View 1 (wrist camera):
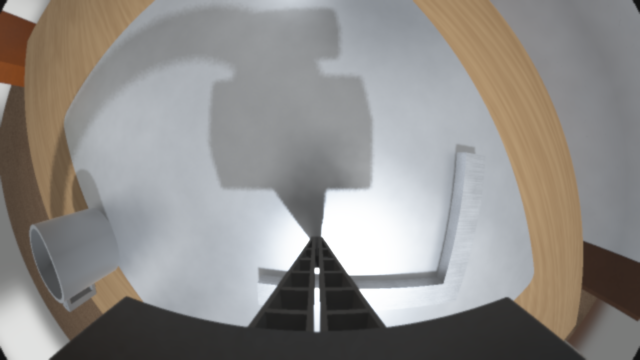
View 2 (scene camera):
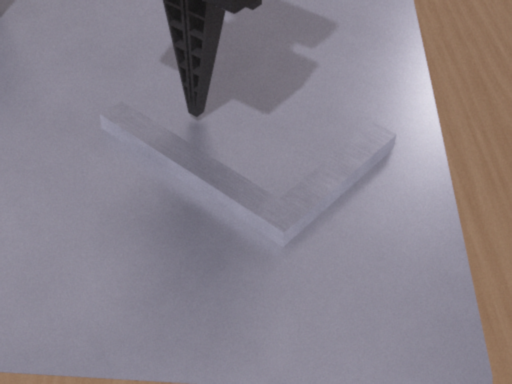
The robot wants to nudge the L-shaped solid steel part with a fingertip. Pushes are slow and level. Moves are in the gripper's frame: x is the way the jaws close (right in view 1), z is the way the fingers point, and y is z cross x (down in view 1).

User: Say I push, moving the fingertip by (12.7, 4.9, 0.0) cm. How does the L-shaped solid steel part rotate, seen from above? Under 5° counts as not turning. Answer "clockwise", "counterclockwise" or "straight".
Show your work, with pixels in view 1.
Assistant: The push goes from (317, 241) to (461, 284).
In view 1, it goes mostly right.
The center of mass is at (406, 268).
The push's line passes through the center of mass.
Pushing right, through the center of mass, slides it with almost no turn.
Answer: straight
